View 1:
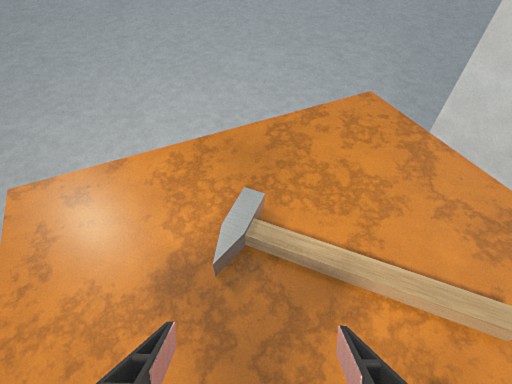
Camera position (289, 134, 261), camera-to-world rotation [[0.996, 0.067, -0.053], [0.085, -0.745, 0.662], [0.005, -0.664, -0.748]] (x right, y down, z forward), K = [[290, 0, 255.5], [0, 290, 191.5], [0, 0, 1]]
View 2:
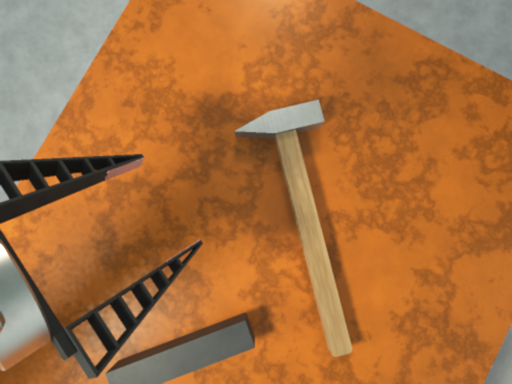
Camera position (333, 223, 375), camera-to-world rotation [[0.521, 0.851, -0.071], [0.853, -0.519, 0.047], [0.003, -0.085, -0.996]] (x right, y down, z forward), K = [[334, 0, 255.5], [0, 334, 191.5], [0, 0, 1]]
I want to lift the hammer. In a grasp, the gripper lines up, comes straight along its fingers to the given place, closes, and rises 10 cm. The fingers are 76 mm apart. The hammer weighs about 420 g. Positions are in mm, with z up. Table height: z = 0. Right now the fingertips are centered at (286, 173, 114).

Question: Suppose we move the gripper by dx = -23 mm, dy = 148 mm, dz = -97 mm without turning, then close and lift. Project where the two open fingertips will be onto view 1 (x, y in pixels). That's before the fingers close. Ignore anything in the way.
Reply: (210, 210) and (281, 212)

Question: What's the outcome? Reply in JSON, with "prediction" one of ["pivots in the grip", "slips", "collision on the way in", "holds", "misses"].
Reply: {"prediction": "pivots in the grip"}

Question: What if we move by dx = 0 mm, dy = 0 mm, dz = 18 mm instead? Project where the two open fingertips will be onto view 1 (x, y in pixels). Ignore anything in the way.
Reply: (167, 323) and (346, 328)

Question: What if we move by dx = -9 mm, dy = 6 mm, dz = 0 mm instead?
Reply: (161, 320) and (318, 323)
